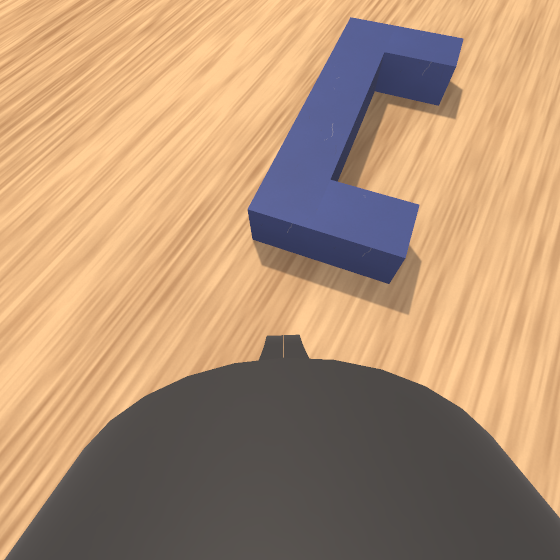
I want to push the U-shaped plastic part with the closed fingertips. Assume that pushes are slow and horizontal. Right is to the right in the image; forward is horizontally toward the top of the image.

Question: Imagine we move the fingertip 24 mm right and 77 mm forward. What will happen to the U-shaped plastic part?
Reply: It slides along with almost no turn.

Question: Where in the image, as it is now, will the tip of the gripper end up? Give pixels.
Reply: (330, 189)

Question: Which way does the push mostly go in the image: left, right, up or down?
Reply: up

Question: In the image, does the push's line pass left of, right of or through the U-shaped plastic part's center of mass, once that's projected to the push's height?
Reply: Through it
